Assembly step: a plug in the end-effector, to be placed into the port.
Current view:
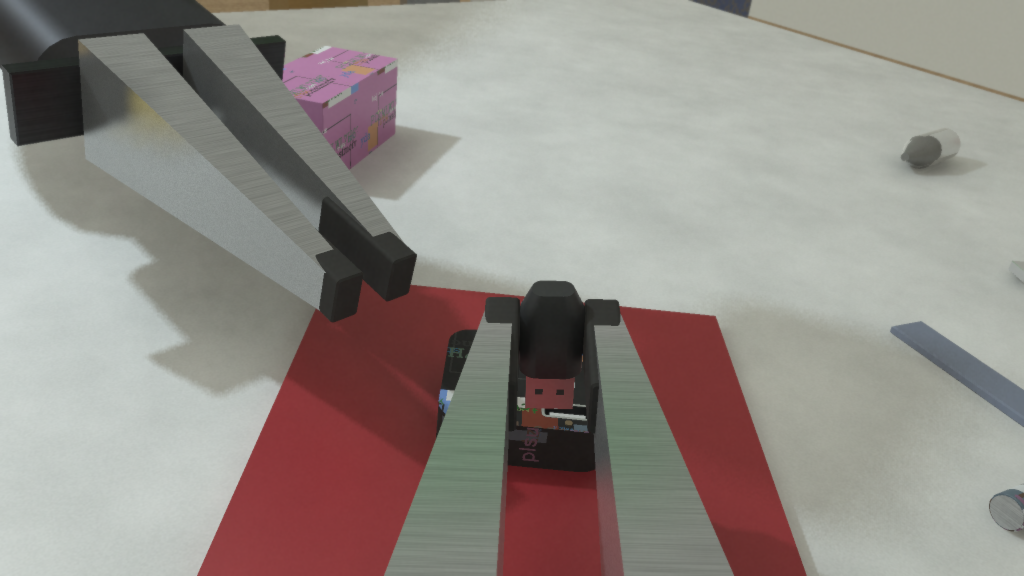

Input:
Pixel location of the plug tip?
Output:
[548, 403]
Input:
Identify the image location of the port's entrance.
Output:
[567, 411]
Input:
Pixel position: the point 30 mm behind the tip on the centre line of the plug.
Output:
[552, 306]
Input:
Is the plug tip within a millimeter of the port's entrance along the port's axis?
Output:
no
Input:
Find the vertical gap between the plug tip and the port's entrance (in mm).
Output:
8.0 mm
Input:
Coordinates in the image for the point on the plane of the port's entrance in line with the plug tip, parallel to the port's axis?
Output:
[544, 427]
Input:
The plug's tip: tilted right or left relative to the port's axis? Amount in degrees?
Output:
right, 5 degrees
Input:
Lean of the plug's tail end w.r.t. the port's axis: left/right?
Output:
left
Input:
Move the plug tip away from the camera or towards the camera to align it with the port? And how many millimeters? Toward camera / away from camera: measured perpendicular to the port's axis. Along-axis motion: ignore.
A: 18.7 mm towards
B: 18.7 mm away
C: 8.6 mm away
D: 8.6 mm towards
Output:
C
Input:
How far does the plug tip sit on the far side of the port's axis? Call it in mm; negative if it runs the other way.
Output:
-8.6
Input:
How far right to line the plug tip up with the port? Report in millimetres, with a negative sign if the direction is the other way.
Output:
5.2
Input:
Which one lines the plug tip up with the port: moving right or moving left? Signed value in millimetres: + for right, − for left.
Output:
5.2
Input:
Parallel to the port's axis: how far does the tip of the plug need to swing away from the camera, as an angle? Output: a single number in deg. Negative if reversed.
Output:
-4
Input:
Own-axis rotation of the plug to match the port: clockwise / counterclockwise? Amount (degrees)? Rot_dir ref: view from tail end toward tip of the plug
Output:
0 degrees
